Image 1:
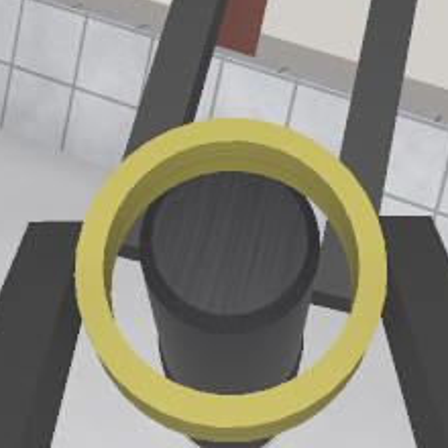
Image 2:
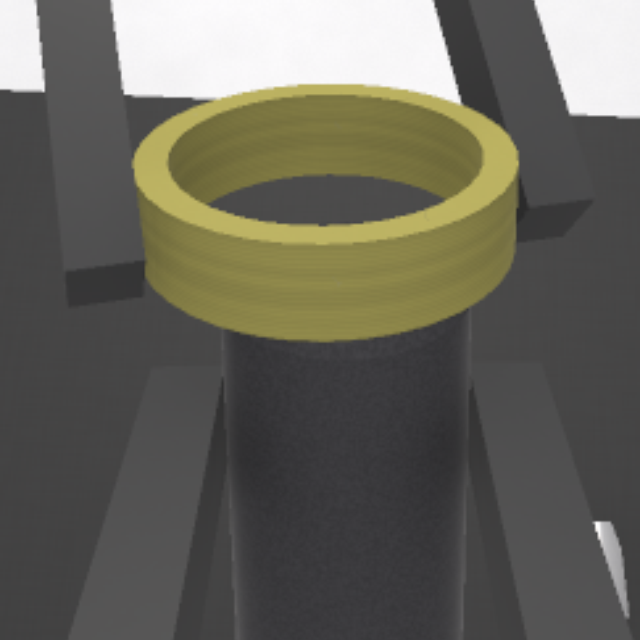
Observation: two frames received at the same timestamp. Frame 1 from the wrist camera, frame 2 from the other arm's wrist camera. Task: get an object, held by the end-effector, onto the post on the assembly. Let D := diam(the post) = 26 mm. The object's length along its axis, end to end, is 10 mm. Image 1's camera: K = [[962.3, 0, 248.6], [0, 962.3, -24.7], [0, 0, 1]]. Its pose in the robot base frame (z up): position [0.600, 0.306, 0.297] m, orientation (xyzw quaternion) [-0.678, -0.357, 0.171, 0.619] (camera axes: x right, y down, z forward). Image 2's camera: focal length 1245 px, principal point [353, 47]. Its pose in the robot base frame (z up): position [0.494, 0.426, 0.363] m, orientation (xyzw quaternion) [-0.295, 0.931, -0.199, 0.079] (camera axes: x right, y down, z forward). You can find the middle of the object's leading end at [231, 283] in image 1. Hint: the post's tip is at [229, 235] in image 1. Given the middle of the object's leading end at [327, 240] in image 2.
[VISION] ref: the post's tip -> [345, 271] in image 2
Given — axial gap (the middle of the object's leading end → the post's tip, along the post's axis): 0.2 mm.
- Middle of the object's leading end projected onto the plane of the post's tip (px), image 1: [231, 283]
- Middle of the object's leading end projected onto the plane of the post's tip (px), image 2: [327, 241]
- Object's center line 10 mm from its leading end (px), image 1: [231, 259]
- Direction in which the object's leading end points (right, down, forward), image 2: [0.01, 0.94, 0.33]
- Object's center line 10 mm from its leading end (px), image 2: [326, 154]

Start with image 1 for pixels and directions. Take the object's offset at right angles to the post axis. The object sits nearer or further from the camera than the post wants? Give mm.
Nearer, 7 mm.

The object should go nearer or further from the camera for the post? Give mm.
Further, 7 mm.
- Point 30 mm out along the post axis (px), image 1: [228, 145]
